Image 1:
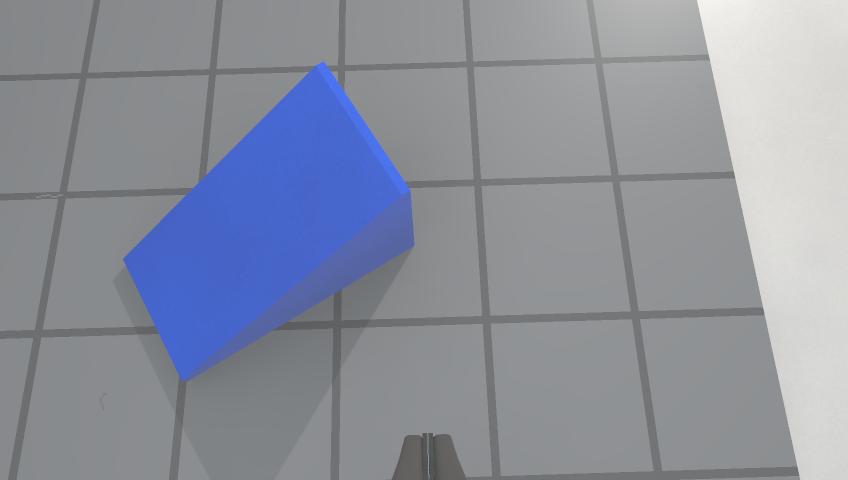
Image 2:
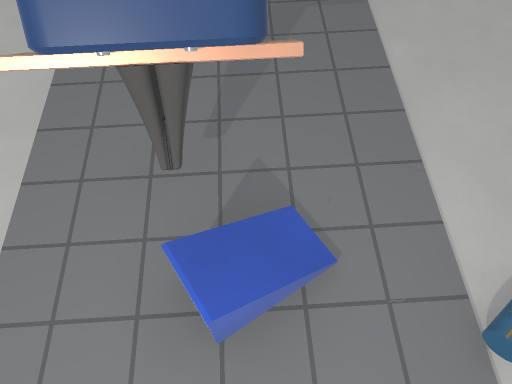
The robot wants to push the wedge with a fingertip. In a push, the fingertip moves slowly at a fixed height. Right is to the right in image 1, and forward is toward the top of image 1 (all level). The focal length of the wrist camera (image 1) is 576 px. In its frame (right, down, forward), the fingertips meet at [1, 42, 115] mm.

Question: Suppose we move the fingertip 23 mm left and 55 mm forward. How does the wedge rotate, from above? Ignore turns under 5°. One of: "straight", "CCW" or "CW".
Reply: CCW

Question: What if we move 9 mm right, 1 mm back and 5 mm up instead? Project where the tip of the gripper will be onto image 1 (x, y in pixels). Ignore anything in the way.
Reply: [473, 452]

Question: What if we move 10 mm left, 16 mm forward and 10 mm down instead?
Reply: [383, 370]

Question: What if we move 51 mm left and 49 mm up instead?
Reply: [2, 462]

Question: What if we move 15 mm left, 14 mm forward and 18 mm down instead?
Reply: [363, 381]
